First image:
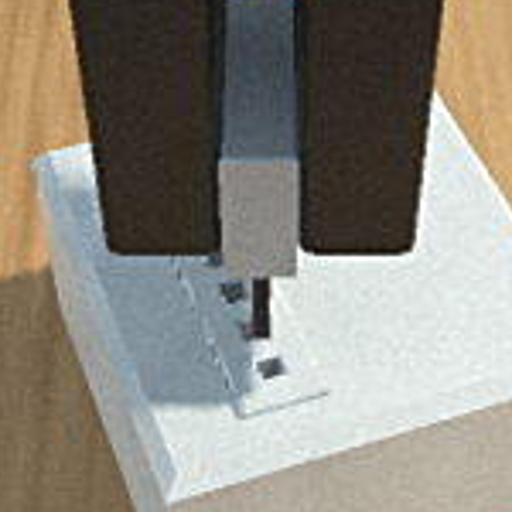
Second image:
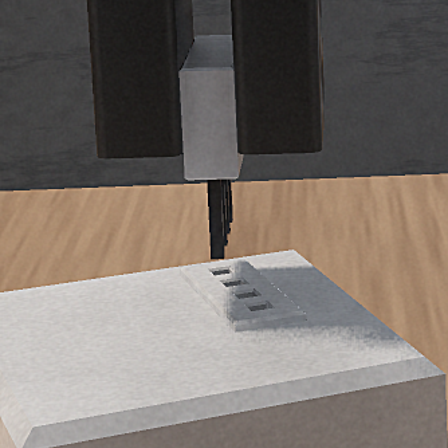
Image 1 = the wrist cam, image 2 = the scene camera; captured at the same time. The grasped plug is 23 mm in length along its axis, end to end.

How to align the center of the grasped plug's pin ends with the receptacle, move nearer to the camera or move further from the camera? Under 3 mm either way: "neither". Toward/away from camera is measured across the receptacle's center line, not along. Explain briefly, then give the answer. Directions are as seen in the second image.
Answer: The second image: bottom at (222, 238), receptacle at (240, 287)
The first image: bottom at (262, 271), receptacle at (243, 309)
Let g be the gap along the axis, d the offset away from the second image's camera, and s the offset to the right in the second image
s ≈ -1.9 mm
In the second image it looks 6.1 mm out along the axis: 0.95 g + 0.31 d = 6.1
In the first image it looks 3.4 mm out along the axis: 0.67 g - 0.75 d - 0.03 s = 3.4
Solving: g = 6.1 mm, d = 1.0 mm
Answer: neither
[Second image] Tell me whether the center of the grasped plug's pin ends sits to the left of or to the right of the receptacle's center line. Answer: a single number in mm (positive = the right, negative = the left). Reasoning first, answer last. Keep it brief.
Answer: Bottom at (222, 238), receptacle at (240, 287)
Gap along the axis ≈ 6.1 mm
Pushed straight in, it lands at (224, 286)
Its miss has a component of 15.4 px to the left
Scale that way ≈ 8.31 px/mm
Offset = 15.4 / 8.31 = 1.9 mm
Answer: -1.9
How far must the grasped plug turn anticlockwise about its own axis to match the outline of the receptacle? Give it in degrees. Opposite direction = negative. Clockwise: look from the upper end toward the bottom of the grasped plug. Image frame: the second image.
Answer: 20
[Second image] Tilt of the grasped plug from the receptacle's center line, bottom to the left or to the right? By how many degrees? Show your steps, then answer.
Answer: Bottom at (222, 238)
20 mm back along its center line: (214, 77)
If it were straight, that would be at (213, 77)
The difference has a component of 0.7 px to the right
At about 8.55 px/mm, that's 0.7 / 8.55 = 0.1 mm
Its upper end leans asin(0.1 / 20) = 0° that way
Answer: 0°
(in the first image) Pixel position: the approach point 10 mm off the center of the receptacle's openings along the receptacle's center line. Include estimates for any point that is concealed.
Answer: (241, 235)
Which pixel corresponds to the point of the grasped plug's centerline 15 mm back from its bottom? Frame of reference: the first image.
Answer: (260, 148)
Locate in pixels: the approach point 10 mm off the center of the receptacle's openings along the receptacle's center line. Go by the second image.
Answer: (236, 209)
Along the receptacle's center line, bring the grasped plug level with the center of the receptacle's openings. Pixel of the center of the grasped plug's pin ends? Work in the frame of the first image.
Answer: (263, 315)
